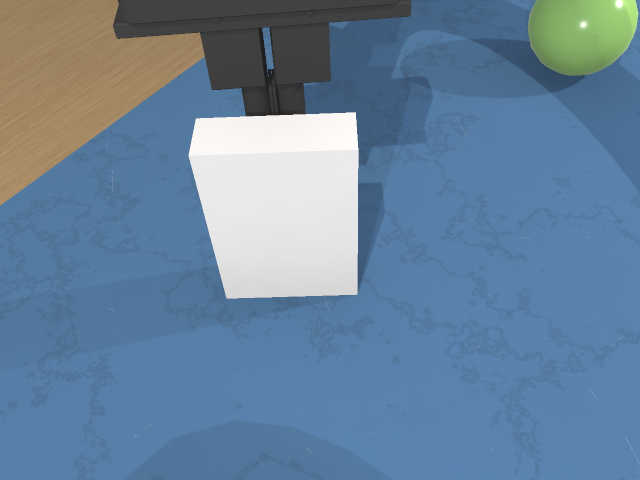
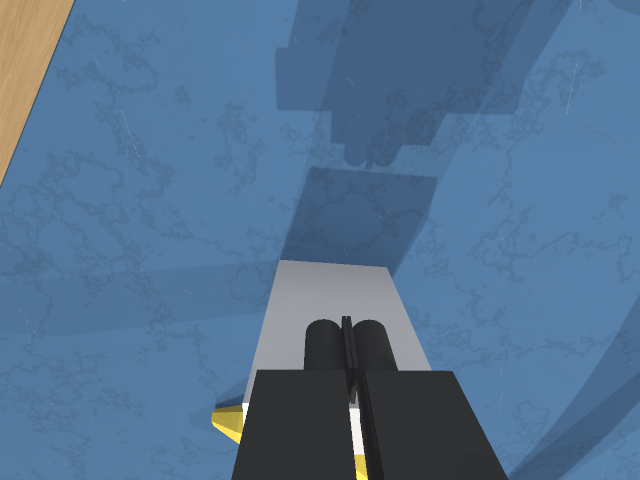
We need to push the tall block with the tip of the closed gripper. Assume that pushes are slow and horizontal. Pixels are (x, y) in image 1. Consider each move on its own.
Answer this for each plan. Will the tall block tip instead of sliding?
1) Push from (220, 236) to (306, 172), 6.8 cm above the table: Yes.
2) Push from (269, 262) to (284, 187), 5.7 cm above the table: Yes.
